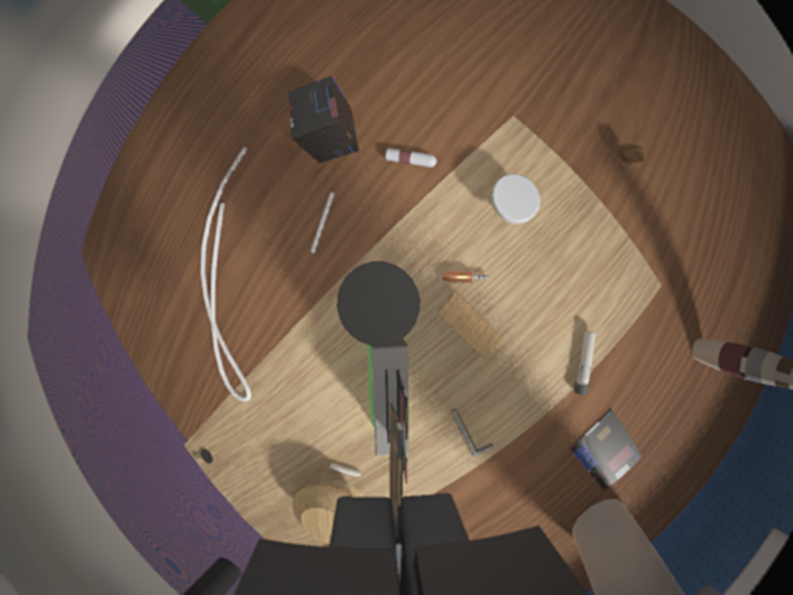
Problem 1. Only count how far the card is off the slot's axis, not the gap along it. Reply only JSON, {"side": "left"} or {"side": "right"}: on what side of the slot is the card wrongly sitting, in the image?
{"side": "left"}
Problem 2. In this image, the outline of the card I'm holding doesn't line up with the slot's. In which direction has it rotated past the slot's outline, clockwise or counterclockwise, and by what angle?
Clockwise, 2°.
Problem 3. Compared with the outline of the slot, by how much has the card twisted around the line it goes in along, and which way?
Clockwise, 2°.
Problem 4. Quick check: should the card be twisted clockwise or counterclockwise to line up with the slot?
counterclockwise
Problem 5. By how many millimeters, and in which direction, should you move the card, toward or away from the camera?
1.8 mm away from the camera
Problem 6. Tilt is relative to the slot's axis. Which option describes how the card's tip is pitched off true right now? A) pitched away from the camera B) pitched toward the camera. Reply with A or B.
A
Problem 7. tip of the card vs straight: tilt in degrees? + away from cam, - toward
+18°
